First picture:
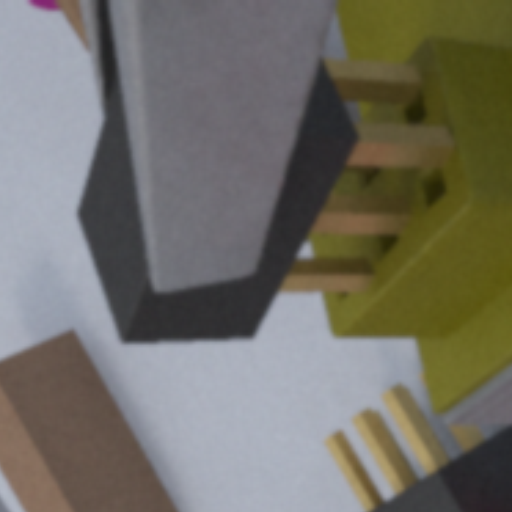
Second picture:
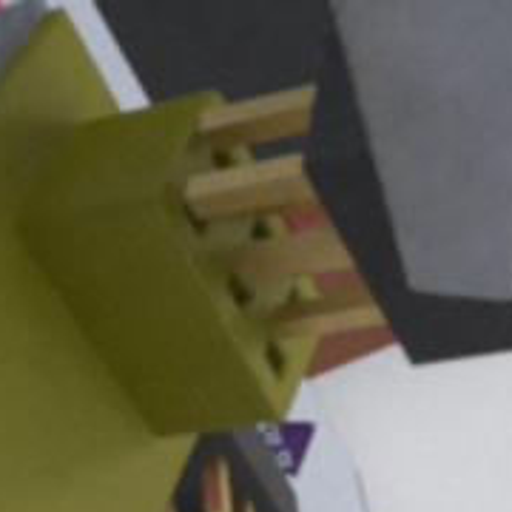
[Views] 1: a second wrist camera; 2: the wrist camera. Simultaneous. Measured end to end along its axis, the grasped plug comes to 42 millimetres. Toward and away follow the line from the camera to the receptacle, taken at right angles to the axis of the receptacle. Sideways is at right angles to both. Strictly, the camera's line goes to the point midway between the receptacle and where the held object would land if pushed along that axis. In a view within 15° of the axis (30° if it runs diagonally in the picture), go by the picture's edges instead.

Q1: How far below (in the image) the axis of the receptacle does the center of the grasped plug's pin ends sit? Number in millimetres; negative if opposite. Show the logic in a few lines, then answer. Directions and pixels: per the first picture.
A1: Tip at [388, 184], receptacle at [375, 199]
Gap along the axis ≈ 0.8 mm
Pushed straight in, it lands at [392, 184]
Its miss has a component of 15.9 px toward the top of the picture
Scale that way ≈ 7.27 px/mm
Offset = 15.9 / 7.27 = 2.2 mm
Answer: -2.2
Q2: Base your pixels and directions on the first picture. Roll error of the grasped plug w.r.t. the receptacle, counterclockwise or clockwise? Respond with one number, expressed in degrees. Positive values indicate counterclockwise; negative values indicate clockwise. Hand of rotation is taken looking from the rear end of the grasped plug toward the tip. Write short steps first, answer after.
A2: Across its tip, its midline runs from [348, 253] to [434, 104]
Matched to the receptacle, that would run from [342, 238] to [441, 121]
So it's rolled about 12° counterclockwise
Answer: 12
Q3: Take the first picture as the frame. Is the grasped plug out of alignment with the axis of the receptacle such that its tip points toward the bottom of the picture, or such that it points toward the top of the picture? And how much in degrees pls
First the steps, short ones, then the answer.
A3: Tip at [388, 184]
30 mm back along its center line: [207, 179]
If it were straight, that would be at [207, 169]
The difference has a component of 10.6 px toward the bottom of the picture
At about 7.94 px/mm, that's 10.6 / 7.94 = 1.3 mm
Its rear end leans asin(1.3 / 30) = 2° that way, so its tip points toward the top of the picture
Answer: 2 degrees up
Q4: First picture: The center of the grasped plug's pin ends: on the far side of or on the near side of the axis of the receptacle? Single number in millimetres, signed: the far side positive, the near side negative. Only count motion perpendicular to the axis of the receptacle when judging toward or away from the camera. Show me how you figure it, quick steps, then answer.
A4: The first picture: tip at [388, 184], receptacle at [375, 199]
The second picture: tip at [244, 231], receptacle at [252, 263]
Let g be the gap along the axis, d the offset away from the first picture's camera, and s the offset downward in the first picture
s ≈ -2.2 mm
In the first picture it looks -1.6 mm out along the axis: 0.83 g + 0.55 d = -1.6
In the second picture it looks -4.2 mm across the axis (down is positive): 0.99 d + 0.1 s = -4.2
Solving: g = 0.7 mm, d = -4.0 mm
Answer: -4.0
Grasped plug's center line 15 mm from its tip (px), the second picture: [341, 212]
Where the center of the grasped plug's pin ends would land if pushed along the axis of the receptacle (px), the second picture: [239, 232]
